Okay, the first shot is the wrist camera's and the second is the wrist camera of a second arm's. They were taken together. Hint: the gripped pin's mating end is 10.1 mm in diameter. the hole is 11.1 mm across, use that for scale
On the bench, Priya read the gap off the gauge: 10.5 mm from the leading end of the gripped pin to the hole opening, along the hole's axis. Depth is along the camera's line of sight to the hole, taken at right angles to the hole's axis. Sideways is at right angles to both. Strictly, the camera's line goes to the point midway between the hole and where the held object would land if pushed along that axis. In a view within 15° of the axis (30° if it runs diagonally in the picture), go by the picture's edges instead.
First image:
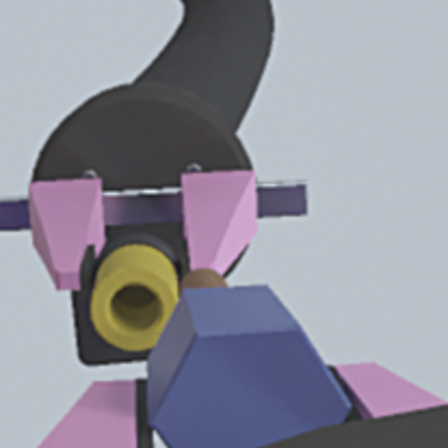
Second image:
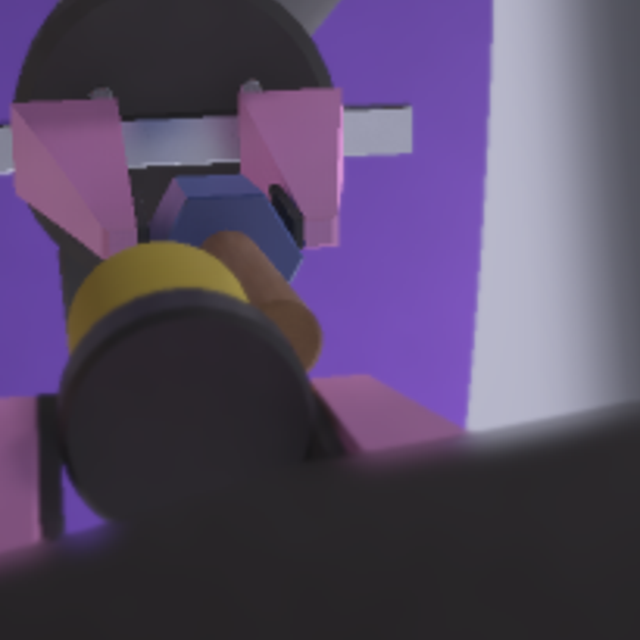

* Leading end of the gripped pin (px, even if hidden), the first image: (203, 291)
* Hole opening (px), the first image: (134, 309)
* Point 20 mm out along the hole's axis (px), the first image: (131, 339)
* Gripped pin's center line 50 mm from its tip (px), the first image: (226, 350)
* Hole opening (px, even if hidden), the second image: (159, 329)
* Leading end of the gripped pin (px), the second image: (280, 343)
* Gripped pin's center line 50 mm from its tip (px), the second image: (230, 266)
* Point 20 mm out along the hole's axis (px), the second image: (143, 275)
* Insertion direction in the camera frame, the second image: [0.02, 0.17, -0.99]
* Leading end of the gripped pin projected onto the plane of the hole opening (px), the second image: (298, 375)
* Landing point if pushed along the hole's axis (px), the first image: (201, 278)

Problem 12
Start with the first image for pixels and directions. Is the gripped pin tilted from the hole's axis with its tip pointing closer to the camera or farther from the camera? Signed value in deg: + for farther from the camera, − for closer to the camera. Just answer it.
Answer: 6

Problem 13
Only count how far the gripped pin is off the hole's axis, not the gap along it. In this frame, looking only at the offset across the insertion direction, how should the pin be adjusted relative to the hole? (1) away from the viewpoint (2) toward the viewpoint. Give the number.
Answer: 1

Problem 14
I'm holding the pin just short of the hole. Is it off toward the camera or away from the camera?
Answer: It's off toward the camera.

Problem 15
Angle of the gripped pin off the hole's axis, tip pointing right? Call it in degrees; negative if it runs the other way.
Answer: -2

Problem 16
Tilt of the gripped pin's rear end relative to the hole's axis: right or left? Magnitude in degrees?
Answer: Right, 2 deg

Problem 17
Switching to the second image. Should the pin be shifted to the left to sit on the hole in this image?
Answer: Yes

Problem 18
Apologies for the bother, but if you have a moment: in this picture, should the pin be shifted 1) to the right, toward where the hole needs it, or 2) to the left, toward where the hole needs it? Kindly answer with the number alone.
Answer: 2
